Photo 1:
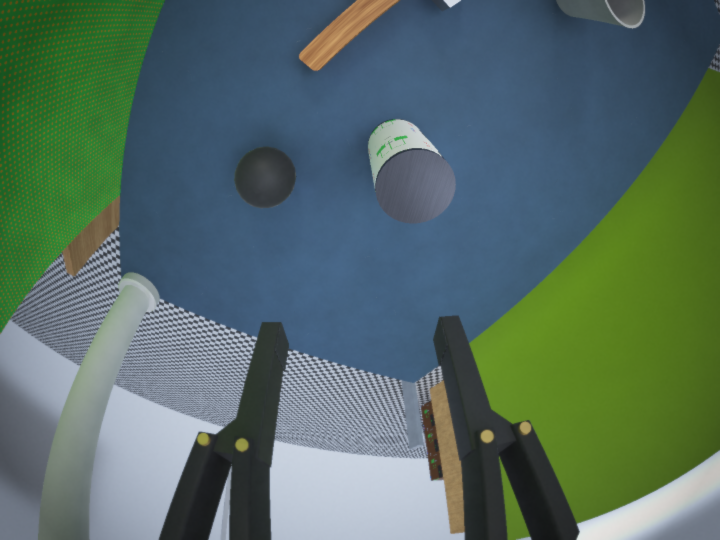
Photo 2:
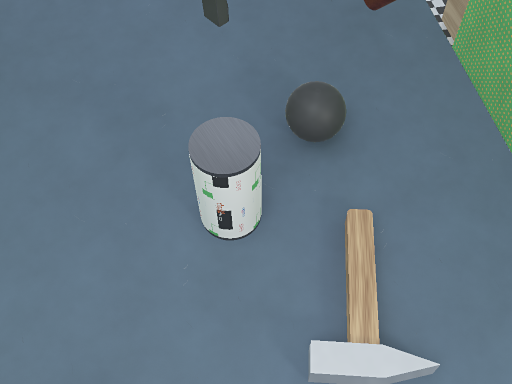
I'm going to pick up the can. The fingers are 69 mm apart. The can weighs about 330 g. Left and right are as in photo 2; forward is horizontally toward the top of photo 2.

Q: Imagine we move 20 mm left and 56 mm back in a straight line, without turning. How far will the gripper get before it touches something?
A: All the way
